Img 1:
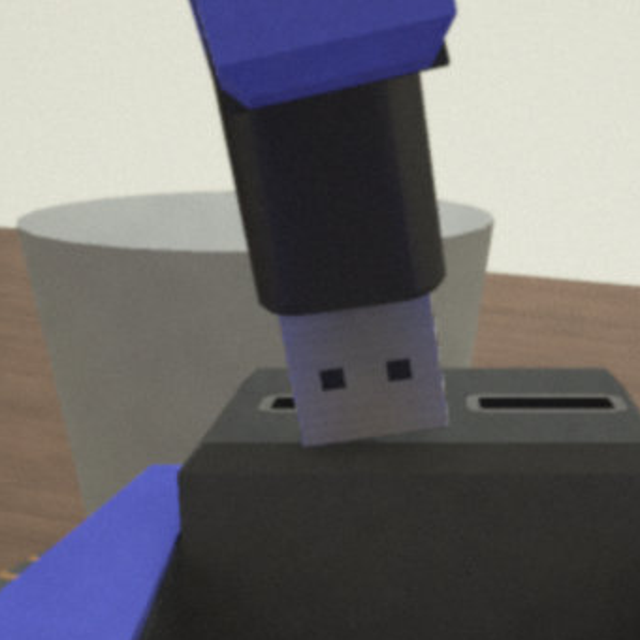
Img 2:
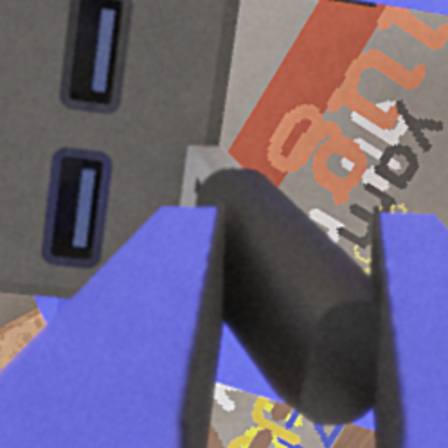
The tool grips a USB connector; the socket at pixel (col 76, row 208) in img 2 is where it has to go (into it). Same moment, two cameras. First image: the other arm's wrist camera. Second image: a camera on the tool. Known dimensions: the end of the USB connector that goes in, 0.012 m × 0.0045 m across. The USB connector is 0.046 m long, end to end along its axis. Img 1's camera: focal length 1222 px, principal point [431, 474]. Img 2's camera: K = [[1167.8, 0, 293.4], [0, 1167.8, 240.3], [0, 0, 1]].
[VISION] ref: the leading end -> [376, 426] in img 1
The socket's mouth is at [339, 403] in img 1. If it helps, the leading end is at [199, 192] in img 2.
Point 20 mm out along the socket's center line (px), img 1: [335, 185]
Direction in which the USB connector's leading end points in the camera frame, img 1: [0.13, 0.87, 0.47]
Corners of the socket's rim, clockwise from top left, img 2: [61, 155], [104, 160], [91, 260], [49, 256]
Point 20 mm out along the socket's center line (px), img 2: [76, 246]
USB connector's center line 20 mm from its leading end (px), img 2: [251, 253]
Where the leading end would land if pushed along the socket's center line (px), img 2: [198, 190]
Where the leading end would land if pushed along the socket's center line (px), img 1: [376, 441]
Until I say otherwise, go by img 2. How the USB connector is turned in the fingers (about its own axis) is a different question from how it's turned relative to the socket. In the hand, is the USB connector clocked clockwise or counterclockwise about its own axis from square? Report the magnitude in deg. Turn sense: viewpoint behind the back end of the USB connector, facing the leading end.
Clockwise, 8°
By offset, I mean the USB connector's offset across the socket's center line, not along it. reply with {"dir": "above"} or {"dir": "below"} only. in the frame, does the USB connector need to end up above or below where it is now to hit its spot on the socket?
{"dir": "below"}
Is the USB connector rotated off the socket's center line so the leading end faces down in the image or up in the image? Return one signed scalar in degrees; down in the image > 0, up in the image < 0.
-9
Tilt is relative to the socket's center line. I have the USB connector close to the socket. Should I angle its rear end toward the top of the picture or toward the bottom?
Top
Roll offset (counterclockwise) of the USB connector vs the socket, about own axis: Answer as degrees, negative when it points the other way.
2
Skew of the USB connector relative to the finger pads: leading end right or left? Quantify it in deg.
Left, 22°
